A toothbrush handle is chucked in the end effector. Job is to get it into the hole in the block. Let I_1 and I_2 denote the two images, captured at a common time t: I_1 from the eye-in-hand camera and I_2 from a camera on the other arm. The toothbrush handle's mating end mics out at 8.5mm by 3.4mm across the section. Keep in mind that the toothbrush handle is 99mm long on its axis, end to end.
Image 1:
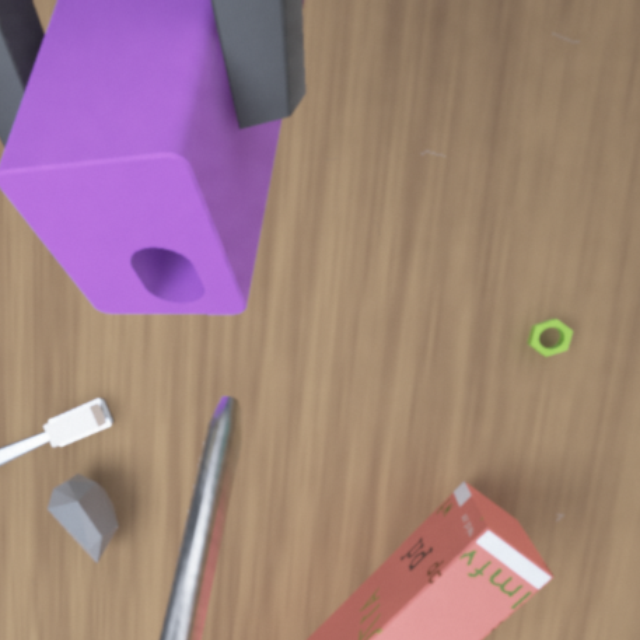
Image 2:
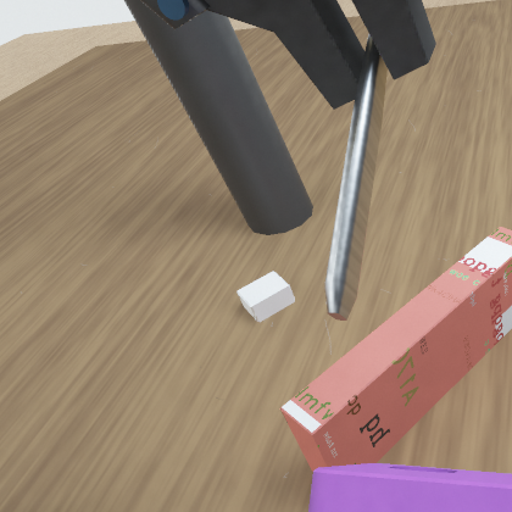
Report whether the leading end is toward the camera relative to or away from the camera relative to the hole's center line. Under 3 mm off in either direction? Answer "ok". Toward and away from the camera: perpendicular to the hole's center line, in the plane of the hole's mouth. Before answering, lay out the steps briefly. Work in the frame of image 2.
Image 2: leading end at [337, 316], hole at [424, 469]
Image 1: leading end at [231, 404], hole at [168, 277]
Let g be the gap along the axis, d the offset away from image 2's camera, and s the offset to the right in image 2
s ≈ -15.4 mm
In image 2 it looks 21.7 mm out along the axis: 1.0 g + 0.04 d = 21.7
In image 1 it looks 11.4 mm across the axis (right is positive): 0.61 d - 0.8 s = 11.4
Solving: g = 21.8 mm, d = -1.5 mm
So: ok

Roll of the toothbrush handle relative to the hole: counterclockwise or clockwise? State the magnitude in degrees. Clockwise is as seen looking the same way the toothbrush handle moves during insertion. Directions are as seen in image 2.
Clockwise, 4 degrees

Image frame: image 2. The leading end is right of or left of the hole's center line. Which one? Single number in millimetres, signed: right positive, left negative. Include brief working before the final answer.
Leading end at [337, 316], hole at [424, 469]
Gap along the axis ≈ 21.8 mm
Pushed straight in, it lands at [320, 461]
Its miss has a component of 104.3 px left
Scale that way ≈ 6.78 px/mm
Offset = 104.3 / 6.78 = 15.4 mm
So: -15.4

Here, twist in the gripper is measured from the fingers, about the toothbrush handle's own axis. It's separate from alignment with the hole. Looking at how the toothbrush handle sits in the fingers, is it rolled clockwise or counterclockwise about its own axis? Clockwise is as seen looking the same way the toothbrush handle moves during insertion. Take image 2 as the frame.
Counterclockwise

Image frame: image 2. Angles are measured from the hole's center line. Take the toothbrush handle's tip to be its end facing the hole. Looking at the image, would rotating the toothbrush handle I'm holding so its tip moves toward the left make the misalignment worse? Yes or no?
Yes

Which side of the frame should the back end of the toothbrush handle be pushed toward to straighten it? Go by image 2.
Left

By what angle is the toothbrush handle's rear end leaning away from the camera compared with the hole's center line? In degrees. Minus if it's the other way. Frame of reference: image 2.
0

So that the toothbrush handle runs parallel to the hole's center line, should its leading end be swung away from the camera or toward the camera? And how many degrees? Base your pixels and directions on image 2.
0 degrees
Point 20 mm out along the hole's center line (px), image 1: [139, 398]
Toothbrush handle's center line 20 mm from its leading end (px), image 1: [197, 562]
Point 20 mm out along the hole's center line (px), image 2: [433, 338]
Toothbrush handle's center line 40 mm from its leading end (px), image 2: [371, 96]
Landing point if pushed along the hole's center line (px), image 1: [259, 256]
